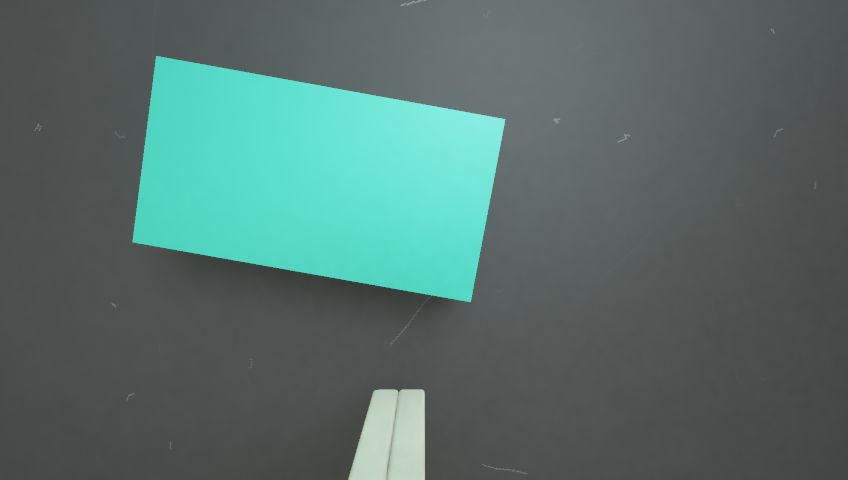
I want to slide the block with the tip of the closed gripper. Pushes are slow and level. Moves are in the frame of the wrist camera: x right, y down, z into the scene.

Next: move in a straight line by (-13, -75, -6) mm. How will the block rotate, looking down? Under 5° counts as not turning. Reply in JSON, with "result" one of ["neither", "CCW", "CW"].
{"result": "CCW"}

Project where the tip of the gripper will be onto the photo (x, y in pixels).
(362, 207)

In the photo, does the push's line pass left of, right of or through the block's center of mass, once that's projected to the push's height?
Right of it

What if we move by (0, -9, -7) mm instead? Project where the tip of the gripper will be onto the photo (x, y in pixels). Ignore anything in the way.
(398, 399)

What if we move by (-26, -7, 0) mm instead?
(327, 397)

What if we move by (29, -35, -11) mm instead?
(485, 326)
